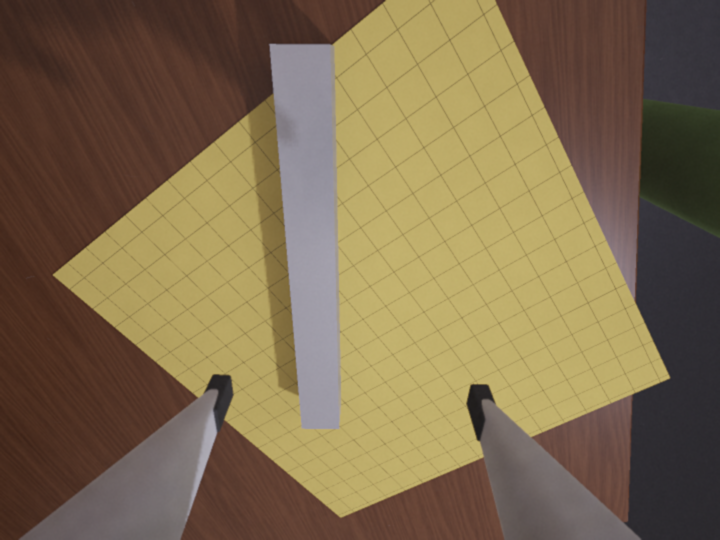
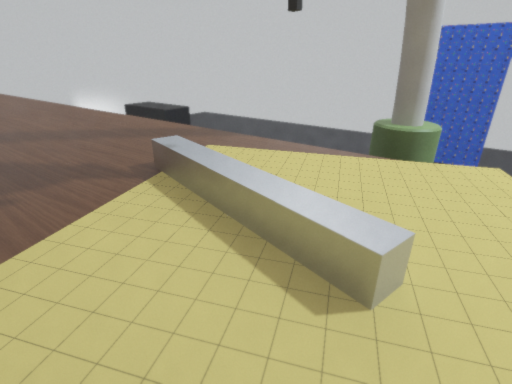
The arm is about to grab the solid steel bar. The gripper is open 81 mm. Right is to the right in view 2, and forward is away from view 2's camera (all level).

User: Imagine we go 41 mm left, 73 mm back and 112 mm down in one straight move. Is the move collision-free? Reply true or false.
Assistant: false
